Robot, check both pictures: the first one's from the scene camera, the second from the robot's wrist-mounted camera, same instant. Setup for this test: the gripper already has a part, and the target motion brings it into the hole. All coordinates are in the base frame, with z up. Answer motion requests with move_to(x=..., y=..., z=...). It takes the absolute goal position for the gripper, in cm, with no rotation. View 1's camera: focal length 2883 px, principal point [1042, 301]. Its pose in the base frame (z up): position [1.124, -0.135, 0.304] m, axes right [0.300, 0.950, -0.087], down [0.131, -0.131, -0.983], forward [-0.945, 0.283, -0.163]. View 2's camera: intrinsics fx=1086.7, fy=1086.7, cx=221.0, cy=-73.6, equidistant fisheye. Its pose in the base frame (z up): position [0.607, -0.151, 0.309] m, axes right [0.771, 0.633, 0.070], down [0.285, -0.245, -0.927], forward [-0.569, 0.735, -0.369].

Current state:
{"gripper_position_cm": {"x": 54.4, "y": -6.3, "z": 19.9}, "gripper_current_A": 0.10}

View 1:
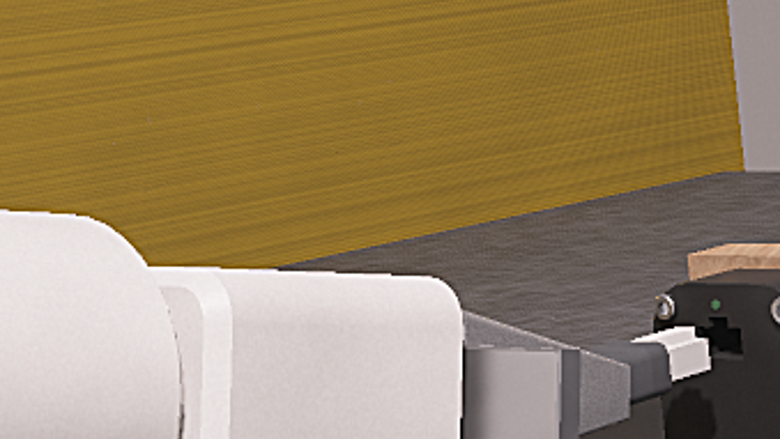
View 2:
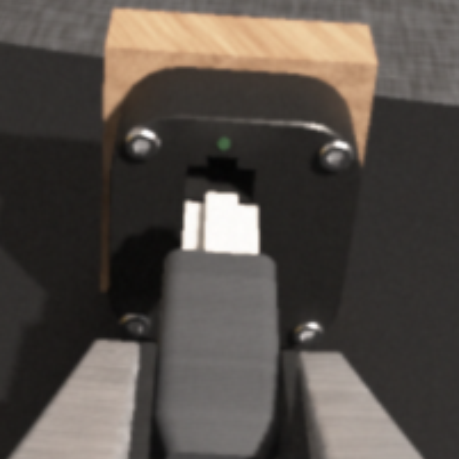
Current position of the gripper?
{"x": 54.4, "y": -6.3, "z": 19.9}
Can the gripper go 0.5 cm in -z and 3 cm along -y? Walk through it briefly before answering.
Now at {"x": 54.4, "y": -6.3, "z": 19.9}
Move by {"x": 0.0, "y": -3.0, "z": -0.5}
x: 54.4 + 0.0 = 54.4
y: -6.3 - 3.0 = -9.3
z: 19.9 - 0.5 = 19.4
Answer: move_to(x=54.4, y=-9.3, z=19.4)
